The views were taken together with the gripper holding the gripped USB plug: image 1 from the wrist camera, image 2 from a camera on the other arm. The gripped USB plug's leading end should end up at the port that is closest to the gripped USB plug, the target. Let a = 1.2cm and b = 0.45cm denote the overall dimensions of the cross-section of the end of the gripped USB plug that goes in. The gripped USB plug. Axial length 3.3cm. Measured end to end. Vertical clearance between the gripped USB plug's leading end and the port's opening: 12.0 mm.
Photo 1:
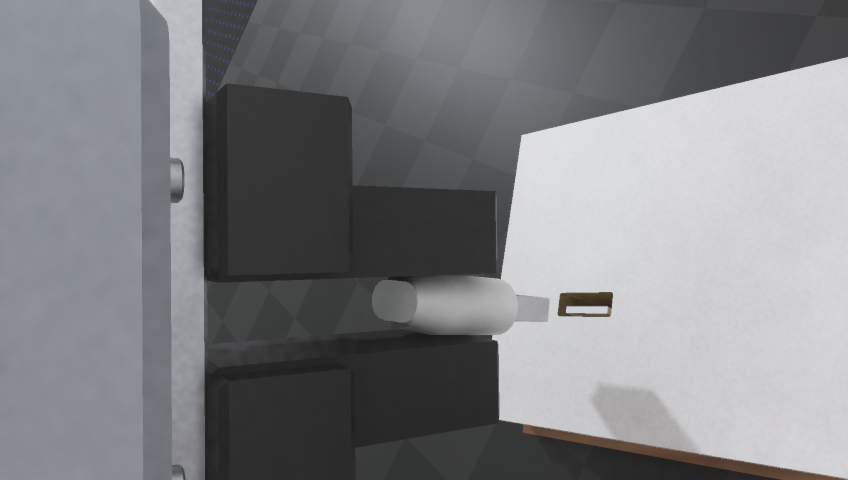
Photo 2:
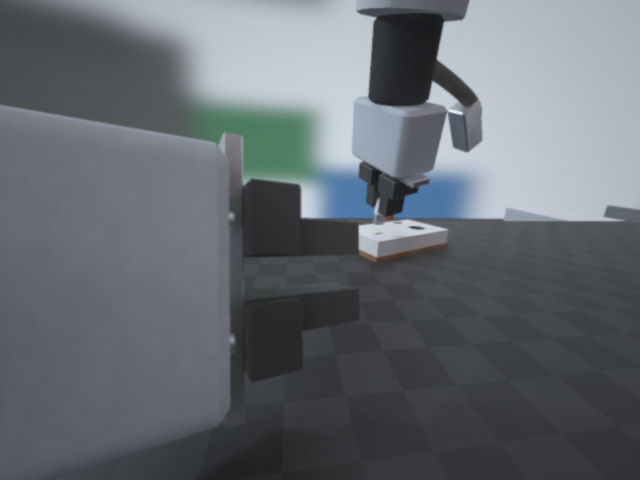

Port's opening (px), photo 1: [584, 304]
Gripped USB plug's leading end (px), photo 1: [523, 307]
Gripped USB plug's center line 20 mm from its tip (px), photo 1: [452, 303]
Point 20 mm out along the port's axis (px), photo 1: [521, 278]
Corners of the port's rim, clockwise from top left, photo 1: [560, 292], [613, 292], [610, 317], [557, 316]
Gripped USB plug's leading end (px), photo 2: [378, 224]
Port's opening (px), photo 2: [378, 233]
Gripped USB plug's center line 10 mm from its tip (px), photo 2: [380, 215]
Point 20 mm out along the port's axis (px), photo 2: [380, 216]
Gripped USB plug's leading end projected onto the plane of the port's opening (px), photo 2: [377, 234]
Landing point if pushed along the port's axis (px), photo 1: [560, 320]
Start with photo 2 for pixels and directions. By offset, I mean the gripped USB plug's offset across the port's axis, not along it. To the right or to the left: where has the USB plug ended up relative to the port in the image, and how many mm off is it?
To the left, 2 mm
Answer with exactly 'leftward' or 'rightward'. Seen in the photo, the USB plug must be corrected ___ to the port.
rightward
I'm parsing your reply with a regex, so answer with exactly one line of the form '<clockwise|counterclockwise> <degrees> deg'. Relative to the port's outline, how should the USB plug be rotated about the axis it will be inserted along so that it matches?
counterclockwise 5 deg
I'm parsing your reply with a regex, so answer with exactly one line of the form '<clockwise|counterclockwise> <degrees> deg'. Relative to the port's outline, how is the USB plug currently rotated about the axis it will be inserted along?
clockwise 5 deg
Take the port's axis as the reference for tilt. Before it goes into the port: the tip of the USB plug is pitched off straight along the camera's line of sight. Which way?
Away from the lens
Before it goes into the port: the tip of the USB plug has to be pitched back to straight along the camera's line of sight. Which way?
Toward the lens
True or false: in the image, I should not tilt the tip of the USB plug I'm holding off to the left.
True
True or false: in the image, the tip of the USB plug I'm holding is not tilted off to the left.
False
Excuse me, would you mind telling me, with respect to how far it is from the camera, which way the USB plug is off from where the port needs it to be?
Too near the camera
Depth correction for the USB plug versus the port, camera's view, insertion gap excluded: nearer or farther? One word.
farther
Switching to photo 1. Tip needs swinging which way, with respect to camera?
Toward the camera.
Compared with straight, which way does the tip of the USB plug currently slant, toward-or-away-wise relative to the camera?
Away from the camera
